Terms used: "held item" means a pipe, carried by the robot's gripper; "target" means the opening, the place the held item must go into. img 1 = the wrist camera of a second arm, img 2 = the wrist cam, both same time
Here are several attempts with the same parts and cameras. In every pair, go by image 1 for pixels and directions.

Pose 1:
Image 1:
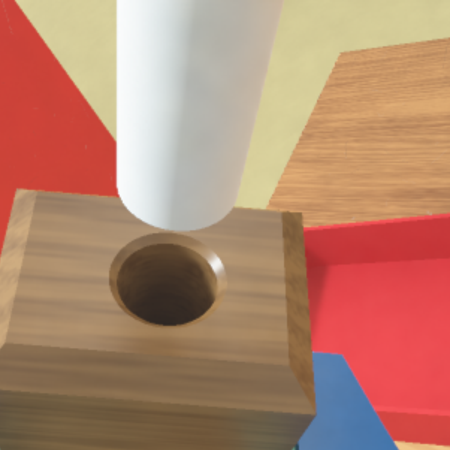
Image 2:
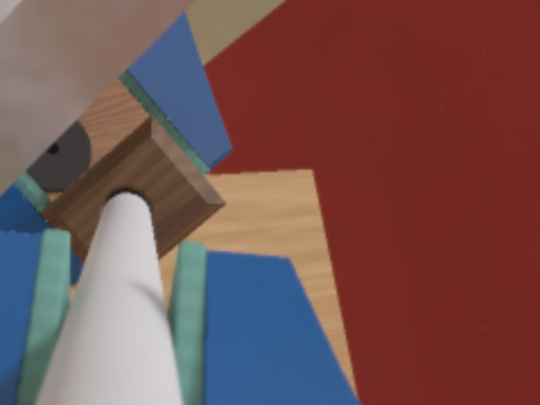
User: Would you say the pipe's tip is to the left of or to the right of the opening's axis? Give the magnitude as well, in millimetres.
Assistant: 0.0 mm
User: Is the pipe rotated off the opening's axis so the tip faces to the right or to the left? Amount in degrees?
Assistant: 0°

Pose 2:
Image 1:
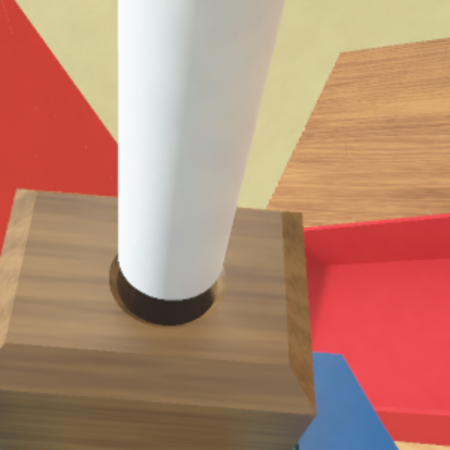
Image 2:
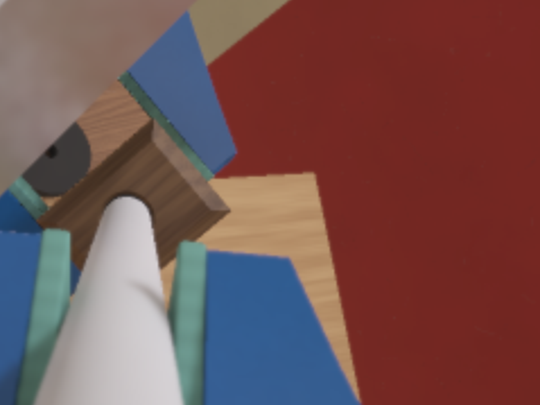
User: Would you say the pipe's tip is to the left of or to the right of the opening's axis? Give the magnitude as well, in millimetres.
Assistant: 0.0 mm
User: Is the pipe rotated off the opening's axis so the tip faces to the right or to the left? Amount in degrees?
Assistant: 0°

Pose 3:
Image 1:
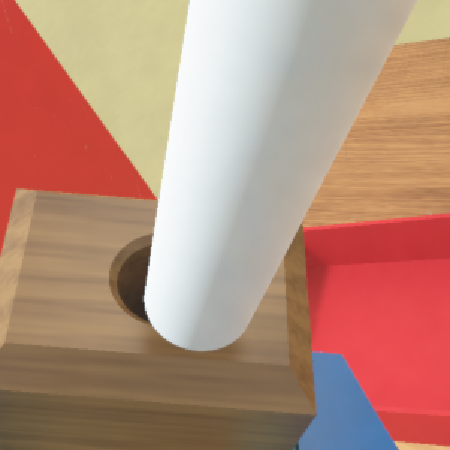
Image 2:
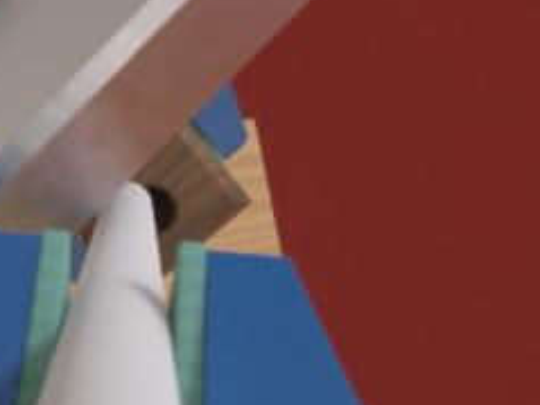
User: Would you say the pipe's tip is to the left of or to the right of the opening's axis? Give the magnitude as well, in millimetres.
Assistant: Right, 2.4 mm
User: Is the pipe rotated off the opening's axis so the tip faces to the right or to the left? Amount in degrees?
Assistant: Left, 3°

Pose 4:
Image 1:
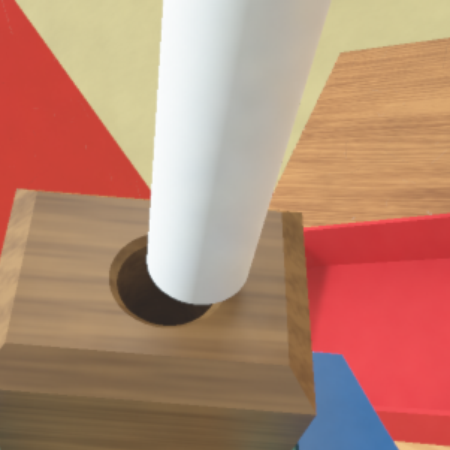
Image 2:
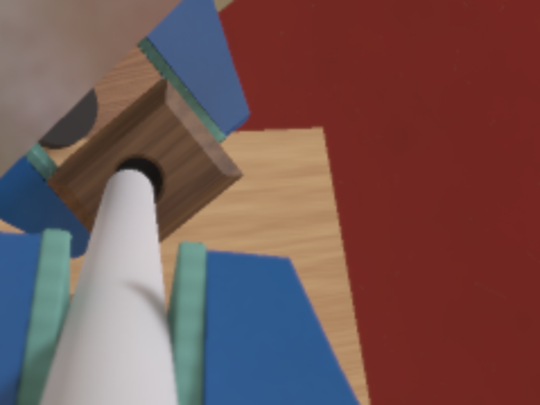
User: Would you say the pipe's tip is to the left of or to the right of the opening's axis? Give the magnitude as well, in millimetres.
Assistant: Right, 2.0 mm
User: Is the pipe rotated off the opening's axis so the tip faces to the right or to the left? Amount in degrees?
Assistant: 0°

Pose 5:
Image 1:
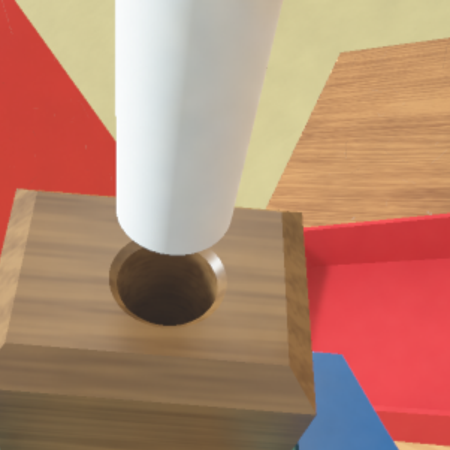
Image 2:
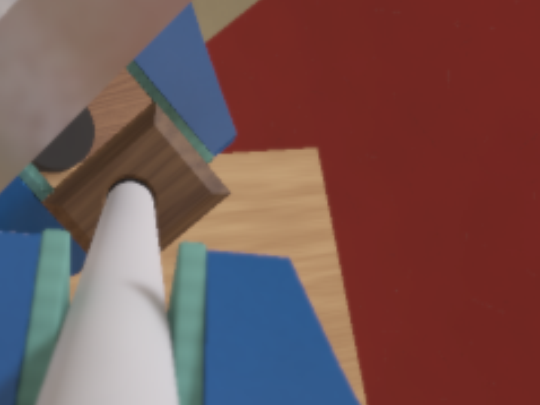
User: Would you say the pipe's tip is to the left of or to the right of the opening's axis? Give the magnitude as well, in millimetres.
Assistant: Left, 0.1 mm
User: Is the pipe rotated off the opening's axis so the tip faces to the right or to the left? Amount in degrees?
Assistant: 0°
